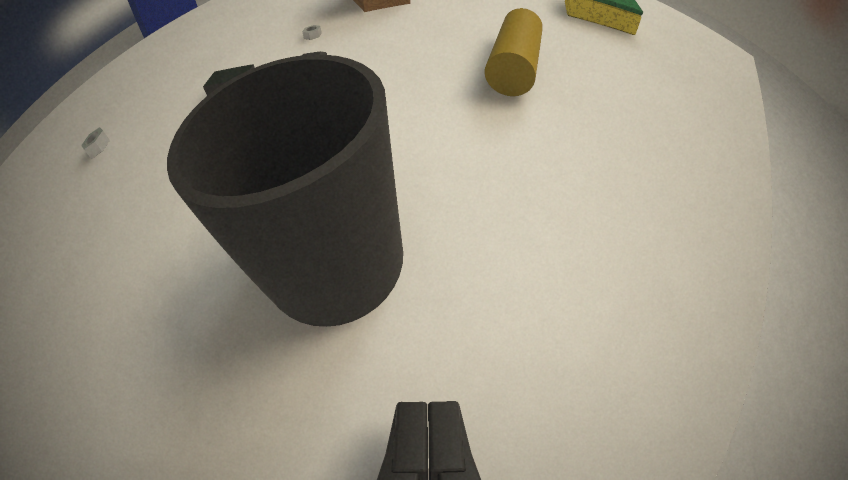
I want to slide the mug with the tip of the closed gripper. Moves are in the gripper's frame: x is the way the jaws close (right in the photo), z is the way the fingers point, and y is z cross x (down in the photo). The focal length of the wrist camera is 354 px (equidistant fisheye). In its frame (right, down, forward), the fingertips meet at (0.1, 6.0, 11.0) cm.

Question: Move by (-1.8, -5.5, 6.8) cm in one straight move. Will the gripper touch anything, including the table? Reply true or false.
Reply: true

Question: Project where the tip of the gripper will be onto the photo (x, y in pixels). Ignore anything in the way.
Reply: (384, 209)
